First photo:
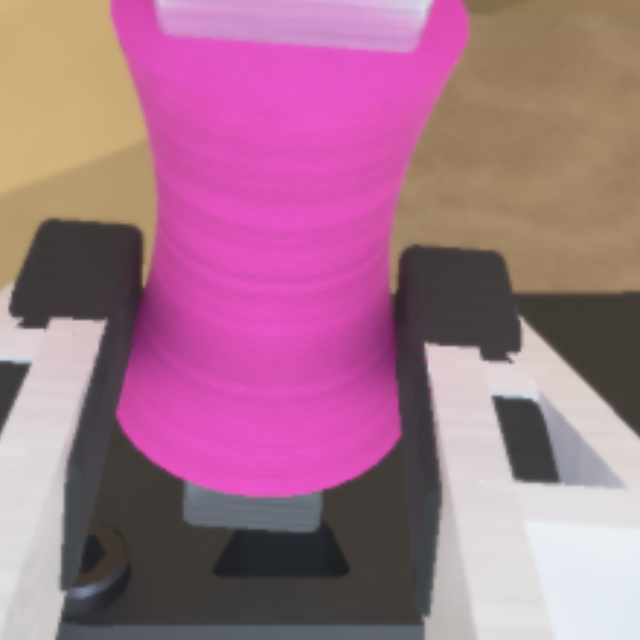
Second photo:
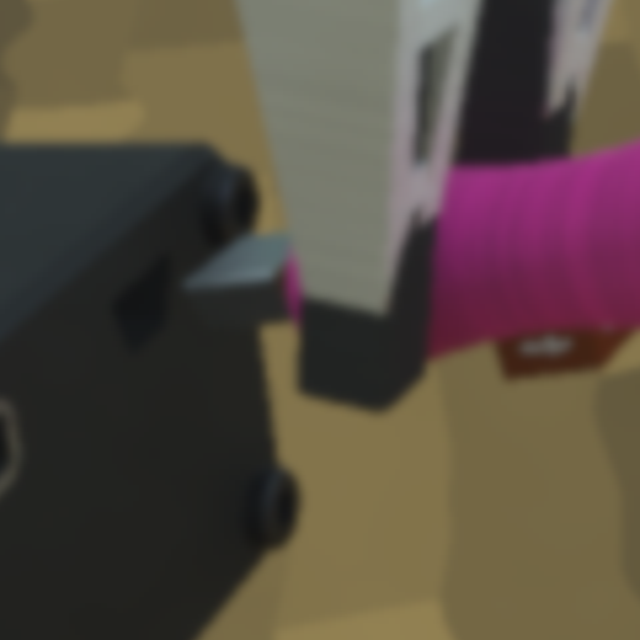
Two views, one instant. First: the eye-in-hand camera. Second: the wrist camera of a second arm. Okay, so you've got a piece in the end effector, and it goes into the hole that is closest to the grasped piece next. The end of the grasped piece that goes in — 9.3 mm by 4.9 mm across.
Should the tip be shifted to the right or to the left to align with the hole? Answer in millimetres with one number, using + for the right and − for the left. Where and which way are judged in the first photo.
1.8

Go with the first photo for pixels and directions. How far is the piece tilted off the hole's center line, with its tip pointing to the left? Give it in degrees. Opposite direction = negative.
5

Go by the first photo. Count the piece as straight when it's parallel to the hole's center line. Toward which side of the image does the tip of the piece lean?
Left

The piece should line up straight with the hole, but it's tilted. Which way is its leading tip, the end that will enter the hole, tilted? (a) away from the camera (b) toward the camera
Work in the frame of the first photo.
a

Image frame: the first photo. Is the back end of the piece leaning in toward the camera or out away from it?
toward

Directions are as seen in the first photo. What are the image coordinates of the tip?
(253, 498)

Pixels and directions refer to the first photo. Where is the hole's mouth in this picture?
(282, 547)

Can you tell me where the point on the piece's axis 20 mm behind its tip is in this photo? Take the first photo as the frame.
(268, 297)

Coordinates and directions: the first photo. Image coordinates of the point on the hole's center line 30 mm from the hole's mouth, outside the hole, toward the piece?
(262, 189)

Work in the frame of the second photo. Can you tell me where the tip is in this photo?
(222, 288)

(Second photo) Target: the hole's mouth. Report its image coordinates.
(145, 308)

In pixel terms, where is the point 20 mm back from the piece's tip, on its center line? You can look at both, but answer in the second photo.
(460, 258)

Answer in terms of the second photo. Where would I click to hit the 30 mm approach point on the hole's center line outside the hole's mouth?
(535, 307)

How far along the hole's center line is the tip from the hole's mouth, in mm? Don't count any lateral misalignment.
5.3 mm

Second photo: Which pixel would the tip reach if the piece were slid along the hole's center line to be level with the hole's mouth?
(154, 289)

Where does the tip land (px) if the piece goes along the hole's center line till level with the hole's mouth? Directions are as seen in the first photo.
(256, 556)

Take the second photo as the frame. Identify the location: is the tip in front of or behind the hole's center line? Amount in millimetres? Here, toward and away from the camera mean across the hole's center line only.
1.3 mm behind

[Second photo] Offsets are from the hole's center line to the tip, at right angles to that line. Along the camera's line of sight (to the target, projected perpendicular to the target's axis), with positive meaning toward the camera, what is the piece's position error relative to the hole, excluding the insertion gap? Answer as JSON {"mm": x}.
{"mm": -1.3}
